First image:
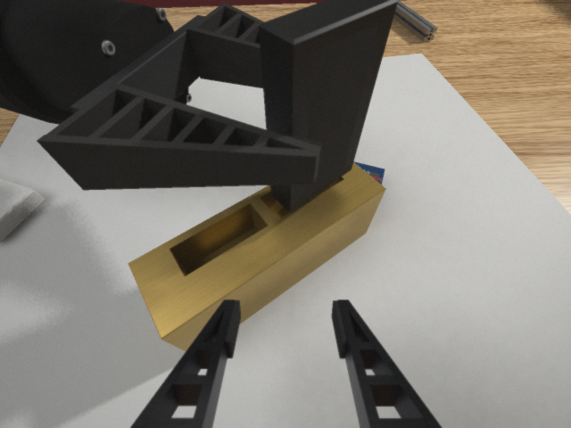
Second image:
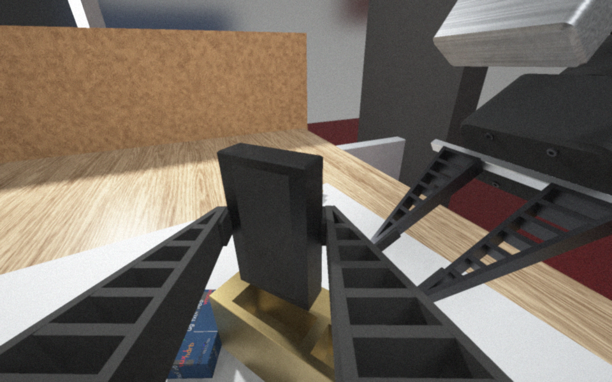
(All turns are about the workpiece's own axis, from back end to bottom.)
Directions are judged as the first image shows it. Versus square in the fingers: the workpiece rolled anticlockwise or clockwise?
Clockwise
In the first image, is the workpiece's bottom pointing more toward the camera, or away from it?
Away
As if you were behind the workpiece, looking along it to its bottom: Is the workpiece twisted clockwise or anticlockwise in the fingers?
Clockwise
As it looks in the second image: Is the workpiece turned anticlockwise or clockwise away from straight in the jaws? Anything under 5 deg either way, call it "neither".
Clockwise
